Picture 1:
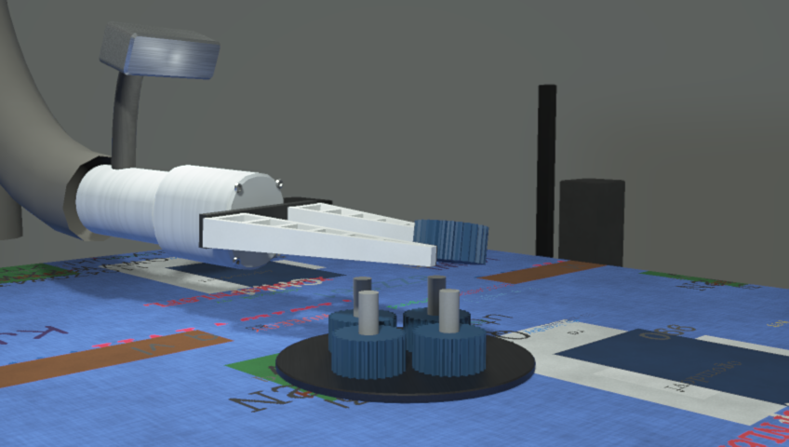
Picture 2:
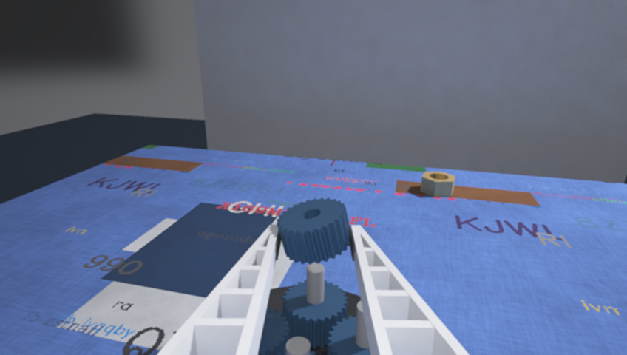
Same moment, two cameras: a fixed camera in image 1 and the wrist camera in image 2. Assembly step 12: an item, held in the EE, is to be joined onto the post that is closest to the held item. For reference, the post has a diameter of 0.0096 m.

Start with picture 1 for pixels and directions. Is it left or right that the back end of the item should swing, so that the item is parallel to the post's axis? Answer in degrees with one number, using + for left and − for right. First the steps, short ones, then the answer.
Bottom at x=448, y=261
10 mm back along its center line: x=450, y=240
If it were straight, that would be at x=448, y=240
The difference has a component of 1.8 px right
At about 2.11 px/mm, that's 1.8 / 2.11 = 0.9 mm
Its back end leans asin(0.9 / 10) = 5° that way, so its bottom points left
Final answer: 5

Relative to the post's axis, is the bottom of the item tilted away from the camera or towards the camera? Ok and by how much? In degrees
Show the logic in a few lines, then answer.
If it were straight, the item would be seen about 81° from end-on
It's seen about 93° from end-on
Its back end leans 93 - 81 = 12° away from the camera, so its bottom points towards the camera
Final answer: towards, 12°

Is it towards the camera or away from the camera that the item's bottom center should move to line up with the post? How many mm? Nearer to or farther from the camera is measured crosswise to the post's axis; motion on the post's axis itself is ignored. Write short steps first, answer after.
Picture 1: bottom at x=448, y=261, post at x=449, y=290
Picture 2: bottom at x=318, y=243, post at x=315, y=267
Let g be the gap along the axis, d the offset away from picture 1's camera, and s the offset to the right in picture 1
s ≈ -0.6 mm
In picture 1 it looks 13.9 mm out along the axis: 0.98 g + 0.19 d = 13.9
In picture 2 it looks 1.4 mm across the axis (right is positive): -0.88 d - 0.48 s = 1.4
Solving: g = 14.4 mm, d = -1.3 mm
Final answer: away, 1.3 mm
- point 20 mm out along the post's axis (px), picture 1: x=449, y=249
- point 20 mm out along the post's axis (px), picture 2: x=315, y=234
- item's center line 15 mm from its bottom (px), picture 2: x=312, y=218
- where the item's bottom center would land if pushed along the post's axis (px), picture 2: x=318, y=267
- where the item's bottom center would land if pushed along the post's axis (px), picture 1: x=448, y=291
